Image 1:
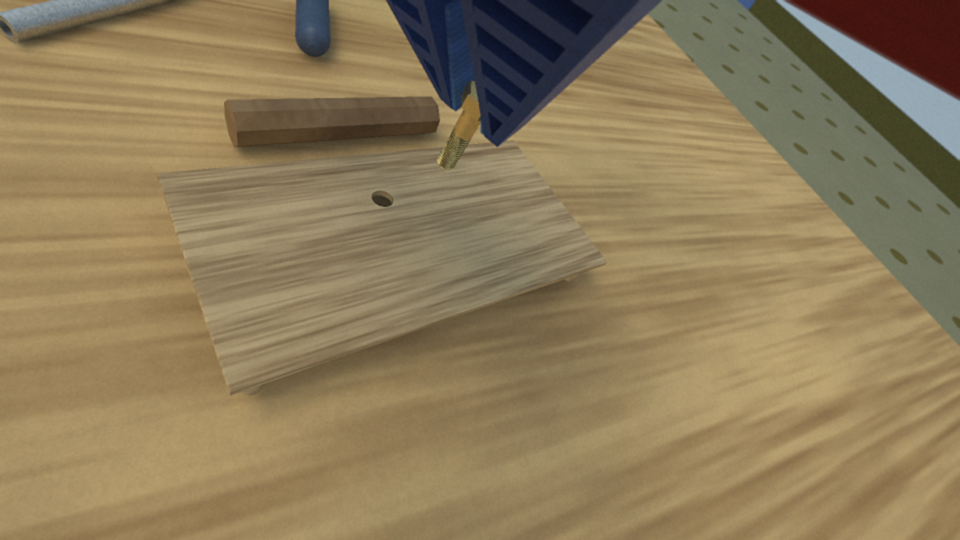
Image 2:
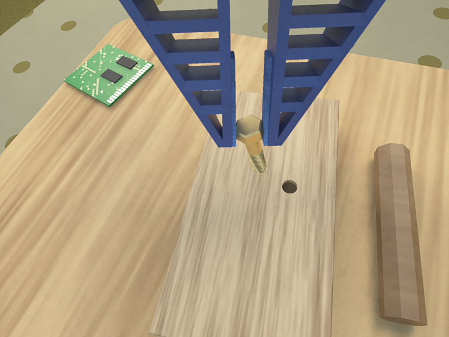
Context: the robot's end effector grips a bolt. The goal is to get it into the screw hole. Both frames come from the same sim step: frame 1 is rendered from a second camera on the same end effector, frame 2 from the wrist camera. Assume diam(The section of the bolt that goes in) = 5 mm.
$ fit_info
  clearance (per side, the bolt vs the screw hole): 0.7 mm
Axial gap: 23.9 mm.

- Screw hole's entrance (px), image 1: [382, 198]
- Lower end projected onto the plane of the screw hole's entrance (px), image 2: [259, 197]
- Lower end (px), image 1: [445, 162]
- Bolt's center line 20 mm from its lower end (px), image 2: [250, 132]
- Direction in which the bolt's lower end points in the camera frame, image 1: [-0.42, 0.45, 0.79]
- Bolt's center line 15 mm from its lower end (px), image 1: [469, 121]
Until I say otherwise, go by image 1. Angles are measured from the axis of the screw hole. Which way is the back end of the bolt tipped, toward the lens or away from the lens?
Toward the lens
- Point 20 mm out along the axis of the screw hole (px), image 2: [294, 162]
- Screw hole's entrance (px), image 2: [289, 186]
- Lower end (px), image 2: [260, 168]
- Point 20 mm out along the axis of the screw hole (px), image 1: [398, 145]
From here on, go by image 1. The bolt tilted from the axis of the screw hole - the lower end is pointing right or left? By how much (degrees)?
Left, 5°
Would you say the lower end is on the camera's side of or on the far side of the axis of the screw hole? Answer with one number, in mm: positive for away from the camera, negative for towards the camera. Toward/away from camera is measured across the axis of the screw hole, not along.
-5
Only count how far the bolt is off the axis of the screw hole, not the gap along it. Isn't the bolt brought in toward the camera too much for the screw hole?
Yes
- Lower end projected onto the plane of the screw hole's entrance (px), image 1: [420, 224]
